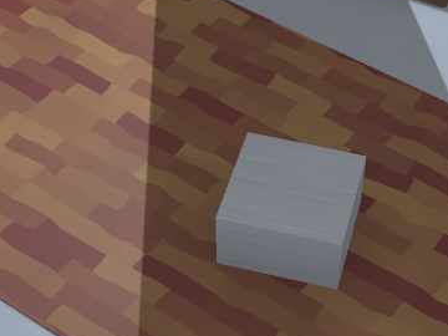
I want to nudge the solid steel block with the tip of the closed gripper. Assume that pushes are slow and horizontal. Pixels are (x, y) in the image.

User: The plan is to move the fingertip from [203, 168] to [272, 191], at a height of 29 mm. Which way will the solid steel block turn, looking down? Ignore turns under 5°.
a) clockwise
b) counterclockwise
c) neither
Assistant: c

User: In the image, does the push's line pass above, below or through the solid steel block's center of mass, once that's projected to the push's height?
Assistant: Through it

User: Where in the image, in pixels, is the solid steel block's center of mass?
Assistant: [291, 209]

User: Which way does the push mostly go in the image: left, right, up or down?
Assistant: right
